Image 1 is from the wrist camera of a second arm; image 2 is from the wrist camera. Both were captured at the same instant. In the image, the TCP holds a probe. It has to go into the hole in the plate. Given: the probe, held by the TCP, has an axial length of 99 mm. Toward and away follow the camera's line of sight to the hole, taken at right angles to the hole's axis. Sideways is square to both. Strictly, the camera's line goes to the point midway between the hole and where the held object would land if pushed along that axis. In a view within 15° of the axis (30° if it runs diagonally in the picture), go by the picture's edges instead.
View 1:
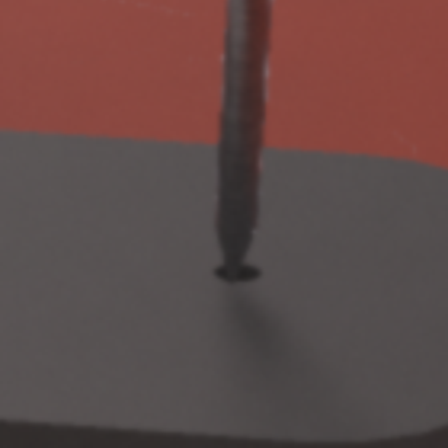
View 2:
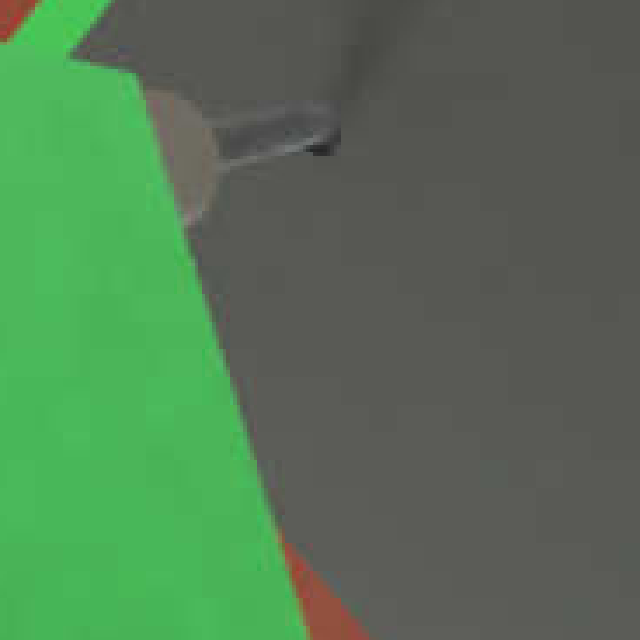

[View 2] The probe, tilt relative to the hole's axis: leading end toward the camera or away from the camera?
away
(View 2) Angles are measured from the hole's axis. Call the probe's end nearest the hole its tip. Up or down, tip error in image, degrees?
Down 4°
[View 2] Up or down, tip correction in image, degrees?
Up 4°
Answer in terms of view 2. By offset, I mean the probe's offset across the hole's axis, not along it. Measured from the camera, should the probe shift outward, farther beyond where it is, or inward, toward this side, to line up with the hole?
Outward
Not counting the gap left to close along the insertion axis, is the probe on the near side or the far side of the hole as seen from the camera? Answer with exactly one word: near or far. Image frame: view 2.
near
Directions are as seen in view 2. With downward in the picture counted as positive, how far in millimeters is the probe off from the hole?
-0.8 mm
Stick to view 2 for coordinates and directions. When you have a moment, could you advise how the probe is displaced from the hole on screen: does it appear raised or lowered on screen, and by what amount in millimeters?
Raised, 0.8 mm
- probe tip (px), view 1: (232, 282)
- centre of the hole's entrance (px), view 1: (237, 272)
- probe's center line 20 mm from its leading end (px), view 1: (245, 74)
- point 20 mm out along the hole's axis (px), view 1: (242, 58)
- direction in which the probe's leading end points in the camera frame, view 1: [-0.08, 0.87, 0.48]
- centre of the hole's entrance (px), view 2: (319, 134)
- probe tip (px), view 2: (337, 116)
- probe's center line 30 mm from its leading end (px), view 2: (207, 147)
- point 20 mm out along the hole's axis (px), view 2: (231, 176)
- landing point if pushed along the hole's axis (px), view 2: (338, 115)
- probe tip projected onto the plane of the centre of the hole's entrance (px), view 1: (232, 284)
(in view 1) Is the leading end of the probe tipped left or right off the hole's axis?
left
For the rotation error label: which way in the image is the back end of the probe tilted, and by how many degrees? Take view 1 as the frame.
Right, 2°
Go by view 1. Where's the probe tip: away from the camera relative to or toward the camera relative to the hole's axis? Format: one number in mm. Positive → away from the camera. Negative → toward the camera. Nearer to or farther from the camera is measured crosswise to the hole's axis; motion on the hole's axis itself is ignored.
-2.7
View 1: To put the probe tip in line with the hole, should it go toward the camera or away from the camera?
away
